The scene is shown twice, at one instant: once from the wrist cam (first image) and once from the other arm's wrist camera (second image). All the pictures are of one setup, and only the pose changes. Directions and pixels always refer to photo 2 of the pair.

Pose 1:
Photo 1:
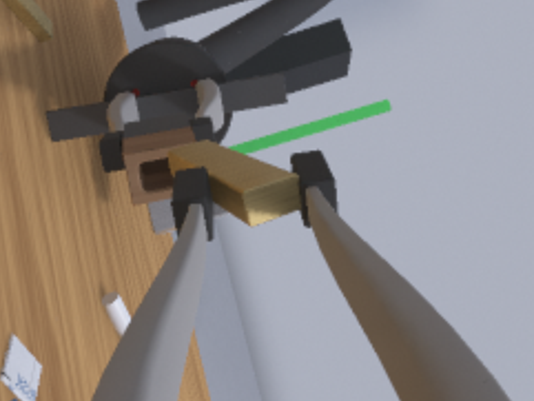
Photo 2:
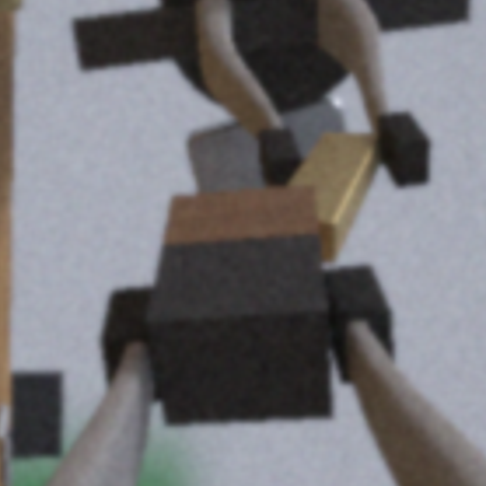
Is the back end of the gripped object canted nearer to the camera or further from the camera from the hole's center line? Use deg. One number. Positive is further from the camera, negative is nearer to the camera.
6
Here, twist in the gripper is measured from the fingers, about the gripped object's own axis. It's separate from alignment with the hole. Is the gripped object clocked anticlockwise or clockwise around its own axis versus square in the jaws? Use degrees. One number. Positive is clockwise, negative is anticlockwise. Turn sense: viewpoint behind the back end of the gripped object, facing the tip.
-2
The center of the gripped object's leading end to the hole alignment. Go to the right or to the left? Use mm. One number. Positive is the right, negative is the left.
-10
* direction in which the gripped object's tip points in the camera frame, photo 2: [-0.33, 0.38, -0.87]

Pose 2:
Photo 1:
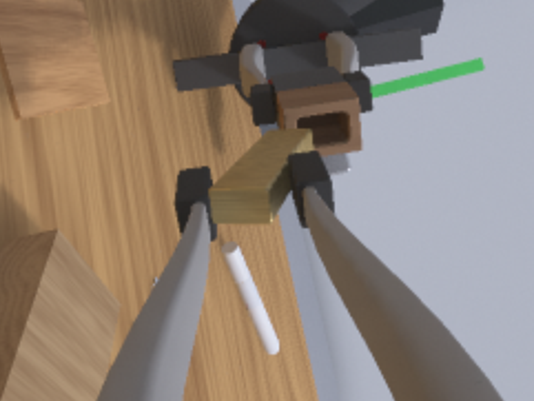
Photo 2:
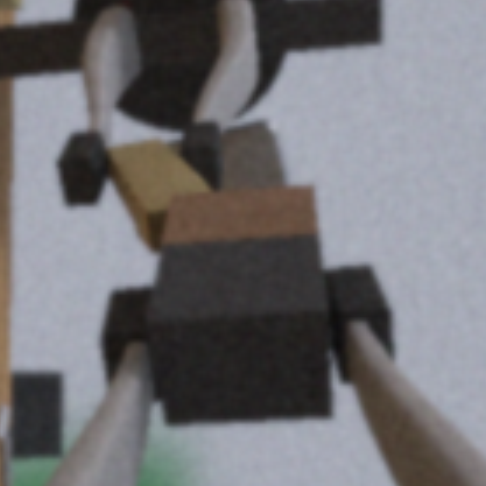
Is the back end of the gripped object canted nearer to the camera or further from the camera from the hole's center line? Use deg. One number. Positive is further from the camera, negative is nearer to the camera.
14
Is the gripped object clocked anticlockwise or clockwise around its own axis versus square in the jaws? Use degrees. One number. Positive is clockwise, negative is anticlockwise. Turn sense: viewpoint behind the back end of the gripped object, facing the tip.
2
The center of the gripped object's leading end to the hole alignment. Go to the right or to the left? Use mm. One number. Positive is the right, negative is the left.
11
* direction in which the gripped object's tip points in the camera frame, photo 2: [0.23, 0.28, -0.93]

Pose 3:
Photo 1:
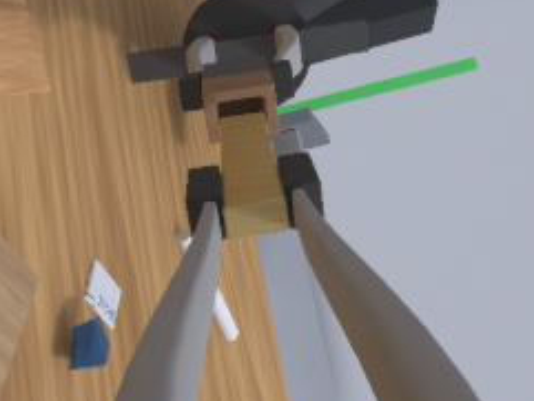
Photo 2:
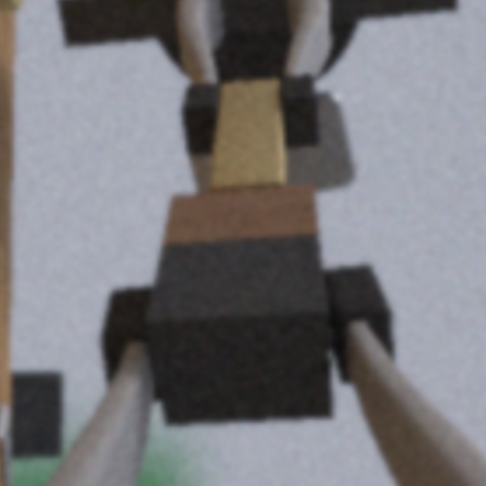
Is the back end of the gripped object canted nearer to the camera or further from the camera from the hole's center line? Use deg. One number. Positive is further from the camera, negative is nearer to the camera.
0
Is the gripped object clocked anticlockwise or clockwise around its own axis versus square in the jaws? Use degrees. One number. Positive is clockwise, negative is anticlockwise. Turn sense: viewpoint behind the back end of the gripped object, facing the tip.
0
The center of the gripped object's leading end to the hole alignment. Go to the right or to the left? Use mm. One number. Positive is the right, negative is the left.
0
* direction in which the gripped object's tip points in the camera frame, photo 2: [-0.06, 0.48, -0.88]
